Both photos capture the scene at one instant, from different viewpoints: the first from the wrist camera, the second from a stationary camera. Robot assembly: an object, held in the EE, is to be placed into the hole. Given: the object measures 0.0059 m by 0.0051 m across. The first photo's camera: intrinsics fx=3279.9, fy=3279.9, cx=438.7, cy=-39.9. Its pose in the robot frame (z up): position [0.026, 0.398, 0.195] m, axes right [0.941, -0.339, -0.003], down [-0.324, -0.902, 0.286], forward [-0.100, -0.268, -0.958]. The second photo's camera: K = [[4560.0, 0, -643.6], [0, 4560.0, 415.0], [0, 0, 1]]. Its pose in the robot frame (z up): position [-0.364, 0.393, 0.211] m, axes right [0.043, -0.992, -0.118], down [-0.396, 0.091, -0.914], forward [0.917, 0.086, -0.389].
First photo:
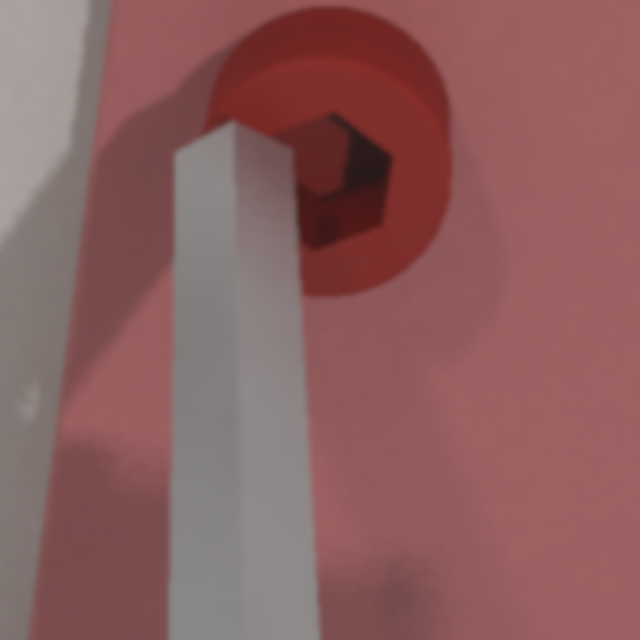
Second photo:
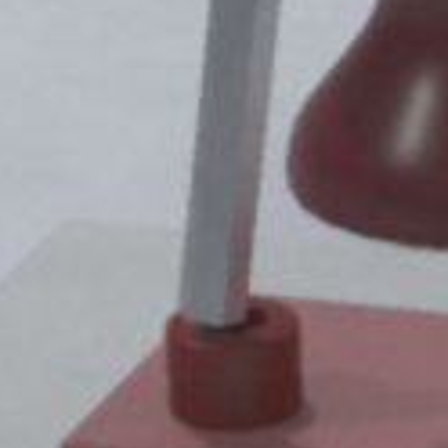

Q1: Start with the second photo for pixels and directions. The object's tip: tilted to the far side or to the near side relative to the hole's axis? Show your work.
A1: If it were straight, the object would be seen about 67° from end-on
It's seen about 70° from end-on
Its back end leans 70 - 67 = 3° to the far side, so its tip points to the near side
Final answer: near side

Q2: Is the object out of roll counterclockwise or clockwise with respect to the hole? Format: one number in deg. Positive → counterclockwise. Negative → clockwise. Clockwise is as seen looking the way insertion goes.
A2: 9

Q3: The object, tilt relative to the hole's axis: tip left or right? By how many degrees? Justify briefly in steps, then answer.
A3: Tip at (210, 317)
20 mm back along its center line: (235, 94)
If it were straight, that would be at (200, 97)
The difference has a component of 35.1 px right
At about 12.14 px/mm, that's 35.1 / 12.14 = 2.9 mm
Its back end leans asin(2.9 / 20) = 8° that way, so its tip points left
Final answer: left, 8°

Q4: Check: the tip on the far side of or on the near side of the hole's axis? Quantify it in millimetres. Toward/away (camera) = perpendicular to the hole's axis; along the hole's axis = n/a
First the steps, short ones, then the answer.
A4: The second photo: tip at (210, 317), hole at (232, 319)
The first photo: tip at (234, 176), hole at (323, 181)
Let g be the gap along the axis, d the offset away from the second photo's camera, and s the offset to the right in the second photo
s ≈ -1.8 mm
In the second photo it looks 0.3 mm out along the axis: 0.92 g + 0.39 d = 0.3
In the first photo it looks -3.9 mm across the axis (right is positive): 0.94 d + 0.34 s = -3.9
Solving: g = 1.8 mm, d = -3.5 mm
Final answer: near side, 3.5 mm
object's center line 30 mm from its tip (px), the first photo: (243, 569)
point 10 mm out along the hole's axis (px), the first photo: (314, 265)
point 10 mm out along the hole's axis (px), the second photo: (226, 211)
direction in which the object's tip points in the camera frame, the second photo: [-0.03, 0.92, 0.38]
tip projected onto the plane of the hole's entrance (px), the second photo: (211, 336)
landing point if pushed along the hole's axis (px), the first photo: (237, 162)
